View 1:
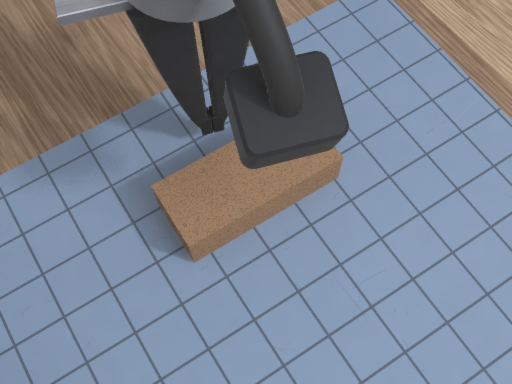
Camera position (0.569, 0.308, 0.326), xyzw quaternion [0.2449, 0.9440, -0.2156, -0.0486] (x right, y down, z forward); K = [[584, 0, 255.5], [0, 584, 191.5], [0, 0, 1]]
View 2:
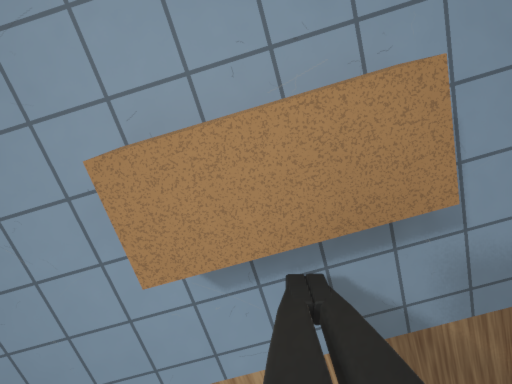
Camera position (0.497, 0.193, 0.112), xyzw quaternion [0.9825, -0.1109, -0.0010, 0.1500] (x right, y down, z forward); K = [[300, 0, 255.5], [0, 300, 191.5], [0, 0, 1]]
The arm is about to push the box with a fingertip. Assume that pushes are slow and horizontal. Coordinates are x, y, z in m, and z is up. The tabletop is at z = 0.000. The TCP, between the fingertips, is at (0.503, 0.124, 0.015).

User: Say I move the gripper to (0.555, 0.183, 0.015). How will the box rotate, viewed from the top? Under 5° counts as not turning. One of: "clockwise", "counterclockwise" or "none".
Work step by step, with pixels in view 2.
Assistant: The push goes from (304, 284) to (435, 88).
In view 2, it goes mostly up.
The center of mass is at (274, 173).
The push's line passes right of the center of mass.
Pushing up, right of the center of mass, turns it counterclockwise.
Answer: counterclockwise
